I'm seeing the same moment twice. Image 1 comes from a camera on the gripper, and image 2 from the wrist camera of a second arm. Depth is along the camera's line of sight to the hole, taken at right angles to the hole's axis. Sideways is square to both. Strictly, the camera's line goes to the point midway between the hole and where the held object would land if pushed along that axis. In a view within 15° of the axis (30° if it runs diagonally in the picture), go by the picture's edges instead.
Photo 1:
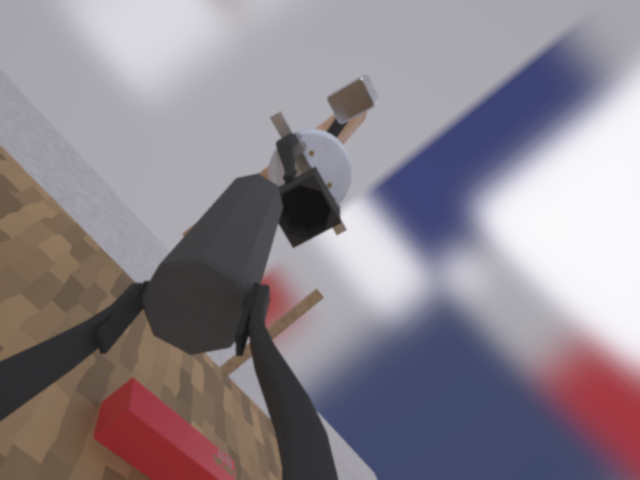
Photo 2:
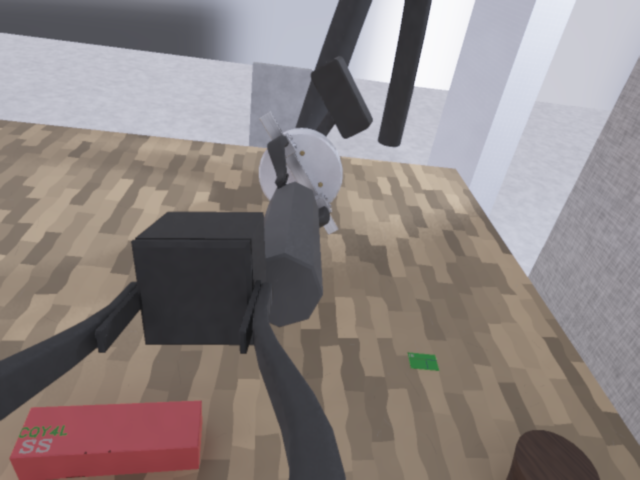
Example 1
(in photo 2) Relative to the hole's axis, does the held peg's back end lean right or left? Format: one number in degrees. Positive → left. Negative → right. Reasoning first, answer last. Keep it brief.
Tip at [281, 292]
50 mm back along its center line: [287, 250]
If it were straight, that would be at [289, 251]
The difference has a component of 2.7 px left
At about 1.9 px/mm, that's 2.7 / 1.9 = 1.4 mm
Its back end leans asin(1.4 / 50) = 2° that way, so its tip points right
So: 2

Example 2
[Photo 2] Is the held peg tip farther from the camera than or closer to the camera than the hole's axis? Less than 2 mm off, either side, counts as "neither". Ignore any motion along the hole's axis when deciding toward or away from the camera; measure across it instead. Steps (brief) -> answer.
Photo 2: tip at [281, 292], hole at [218, 256]
Photo 1: tip at [254, 201], hole at [303, 212]
Let g be the gap along the axis, d the offset away from photo 2's camera, and s the offset to the right in photo 2
s ≈ 28.4 mm
In photo 2 it looks 0.1 mm out along the axis: 0.41 g - 0.89 d + 0.18 s = 0.1
In photo 1 it looks -0.2 mm out along the axis: 0.26 g + 0.86 d - 0.44 s = -0.2
Solving: g = 11.4 mm, d = 10.9 mm
So: Farther

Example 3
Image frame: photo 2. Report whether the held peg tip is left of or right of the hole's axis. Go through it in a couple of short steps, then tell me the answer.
Tip at [281, 292], hole at [218, 256]
Gap along the axis ≈ 11.5 mm
Pushed straight in, it lands at [279, 305]
Its miss has a component of 73.5 px right
Scale that way ≈ 2.59 px/mm
Offset = 73.5 / 2.59 = 28.4 mm
So: Right

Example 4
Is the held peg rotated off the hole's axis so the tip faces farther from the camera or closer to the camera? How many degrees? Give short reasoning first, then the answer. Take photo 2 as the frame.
Tip at [281, 292]
50 mm back along its center line: [287, 250]
If it were straight, that would be at [289, 251]
The difference has a component of 0.6 px closer to the camera
At about 1.79 px/mm, that's 0.6 / 1.79 = 0.3 mm
Its back end leans asin(0.3 / 50) = 0° that way
So: 0 degrees
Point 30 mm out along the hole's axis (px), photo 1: [300, 225]
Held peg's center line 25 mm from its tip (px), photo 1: [248, 212]
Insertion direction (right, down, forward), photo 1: [0.02, -0.31, 0.95]
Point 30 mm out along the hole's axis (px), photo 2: [233, 232]
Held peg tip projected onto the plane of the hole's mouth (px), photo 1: [257, 197]

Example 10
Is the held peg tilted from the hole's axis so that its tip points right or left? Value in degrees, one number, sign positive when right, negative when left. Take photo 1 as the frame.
-1
